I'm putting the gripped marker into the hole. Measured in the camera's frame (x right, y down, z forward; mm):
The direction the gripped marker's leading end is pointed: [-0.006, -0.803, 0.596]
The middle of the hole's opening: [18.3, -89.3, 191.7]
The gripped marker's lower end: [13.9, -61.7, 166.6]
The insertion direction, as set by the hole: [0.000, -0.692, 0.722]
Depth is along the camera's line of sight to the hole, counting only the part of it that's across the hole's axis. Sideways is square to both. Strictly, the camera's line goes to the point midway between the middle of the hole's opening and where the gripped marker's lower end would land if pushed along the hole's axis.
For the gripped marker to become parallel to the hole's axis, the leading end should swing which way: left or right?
Left

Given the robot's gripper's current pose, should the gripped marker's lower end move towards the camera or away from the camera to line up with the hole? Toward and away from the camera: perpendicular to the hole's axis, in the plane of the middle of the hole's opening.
Towards

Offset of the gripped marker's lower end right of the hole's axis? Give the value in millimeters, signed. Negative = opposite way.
-4.8

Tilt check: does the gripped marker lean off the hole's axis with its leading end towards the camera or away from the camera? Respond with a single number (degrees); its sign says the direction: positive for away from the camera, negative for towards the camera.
-9.4
